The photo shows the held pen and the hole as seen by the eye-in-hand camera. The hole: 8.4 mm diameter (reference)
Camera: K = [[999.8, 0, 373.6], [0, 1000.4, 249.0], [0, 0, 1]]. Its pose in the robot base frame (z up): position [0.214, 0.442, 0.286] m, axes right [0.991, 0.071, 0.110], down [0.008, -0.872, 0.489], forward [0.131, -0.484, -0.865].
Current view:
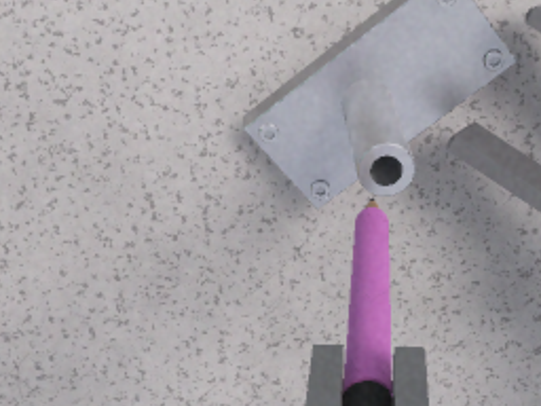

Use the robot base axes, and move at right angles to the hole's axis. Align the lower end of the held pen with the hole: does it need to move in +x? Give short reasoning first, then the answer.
Move right ≈ 5.3 mm, along [0.95, 0.30, 0.00]
Move away from the camera ≈ -5.2 mm, along [0.30, -0.95, 0.00]
x: 5.3 × 0.95 + -5.2 × 0.3 = 3.5 mm
Answer: yes
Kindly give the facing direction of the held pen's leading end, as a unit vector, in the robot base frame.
[0.13, -0.13, -0.98]
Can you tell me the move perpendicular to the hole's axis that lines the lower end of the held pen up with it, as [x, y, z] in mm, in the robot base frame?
[3.5, 6.5, 0.0]
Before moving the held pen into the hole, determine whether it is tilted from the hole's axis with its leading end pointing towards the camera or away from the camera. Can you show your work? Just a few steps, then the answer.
Leading end at [372, 199]
50 mm back along its center line: [370, 276]
If it were straight, that would be at [398, 306]
The difference has a component of 33.2 px towards the camera
At about 4.07 px/mm, that's 33.2 / 4.07 = 8.2 mm
Its tail end leans asin(8.2 / 50) = 9° that way, so its leading end points away from the camera
Answer: away
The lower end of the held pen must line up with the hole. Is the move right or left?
right
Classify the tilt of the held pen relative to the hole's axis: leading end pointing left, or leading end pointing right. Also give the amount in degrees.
right, 5°
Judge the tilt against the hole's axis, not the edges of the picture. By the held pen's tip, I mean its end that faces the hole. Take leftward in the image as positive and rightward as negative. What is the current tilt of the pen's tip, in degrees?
-5°
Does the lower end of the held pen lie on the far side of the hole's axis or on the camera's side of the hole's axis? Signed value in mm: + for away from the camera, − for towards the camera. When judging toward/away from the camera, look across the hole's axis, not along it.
5.2
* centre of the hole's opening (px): [386, 170]
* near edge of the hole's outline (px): [382, 156]
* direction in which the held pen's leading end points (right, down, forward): [0.01, -0.37, 0.93]
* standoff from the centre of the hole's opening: 3.1 mm
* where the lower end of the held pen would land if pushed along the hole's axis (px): [371, 193]
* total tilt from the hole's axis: 10°
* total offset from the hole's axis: 7.4 mm
